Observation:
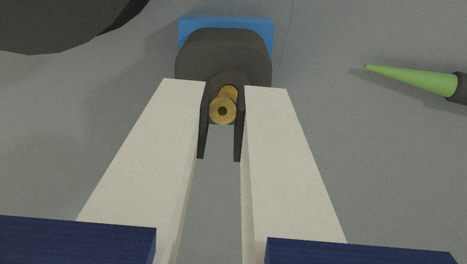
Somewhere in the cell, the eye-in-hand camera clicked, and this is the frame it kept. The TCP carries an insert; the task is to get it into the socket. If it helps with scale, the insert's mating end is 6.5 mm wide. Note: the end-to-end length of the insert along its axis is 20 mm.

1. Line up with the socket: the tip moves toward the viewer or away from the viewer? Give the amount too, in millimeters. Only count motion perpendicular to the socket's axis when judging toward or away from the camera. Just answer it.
Toward, 0.1 mm

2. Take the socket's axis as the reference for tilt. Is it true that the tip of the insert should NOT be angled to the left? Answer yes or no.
no

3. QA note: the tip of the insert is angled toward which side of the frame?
Right
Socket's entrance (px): (228, 93)
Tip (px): (228, 94)
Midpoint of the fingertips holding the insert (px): (223, 106)
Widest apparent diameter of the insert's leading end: 19 px
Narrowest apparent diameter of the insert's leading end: 18 px
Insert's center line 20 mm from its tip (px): (222, 110)
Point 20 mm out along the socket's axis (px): (227, 111)
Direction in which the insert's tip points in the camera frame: [0.09, -0.33, 0.94]
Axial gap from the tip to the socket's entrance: 0.4 mm
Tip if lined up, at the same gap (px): (228, 94)
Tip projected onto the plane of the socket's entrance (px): (228, 93)
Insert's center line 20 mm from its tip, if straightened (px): (227, 111)
